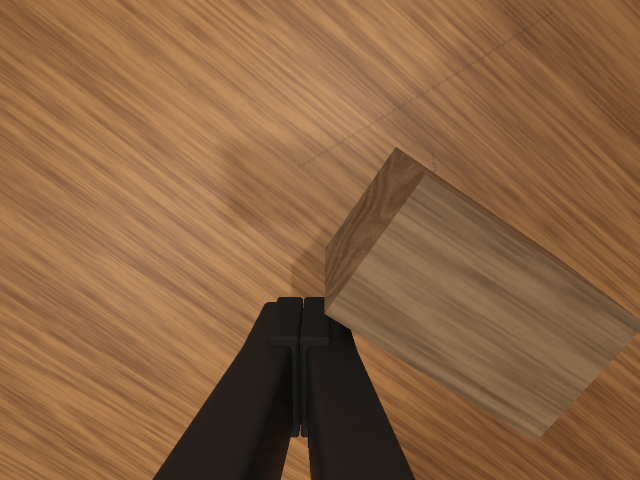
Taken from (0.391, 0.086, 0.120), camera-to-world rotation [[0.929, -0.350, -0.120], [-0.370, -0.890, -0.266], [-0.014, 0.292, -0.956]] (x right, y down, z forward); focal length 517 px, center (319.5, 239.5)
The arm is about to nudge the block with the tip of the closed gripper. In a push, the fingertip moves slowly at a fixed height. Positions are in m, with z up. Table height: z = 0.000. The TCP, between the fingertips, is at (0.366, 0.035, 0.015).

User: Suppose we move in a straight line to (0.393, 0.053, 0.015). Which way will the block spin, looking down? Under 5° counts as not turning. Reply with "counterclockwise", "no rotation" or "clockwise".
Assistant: clockwise

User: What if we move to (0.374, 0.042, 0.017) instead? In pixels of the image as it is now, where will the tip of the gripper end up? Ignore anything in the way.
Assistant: (326, 309)

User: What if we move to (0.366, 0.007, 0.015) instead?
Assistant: (347, 438)
